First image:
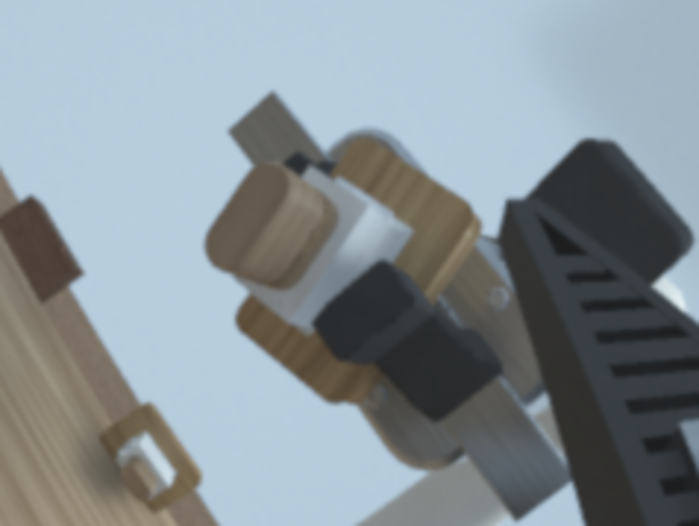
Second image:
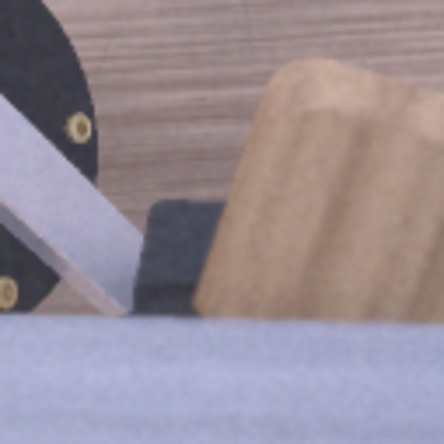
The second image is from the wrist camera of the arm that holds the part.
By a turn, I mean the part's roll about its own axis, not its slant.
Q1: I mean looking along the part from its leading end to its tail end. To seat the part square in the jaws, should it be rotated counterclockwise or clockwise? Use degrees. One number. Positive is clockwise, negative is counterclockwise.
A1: 16
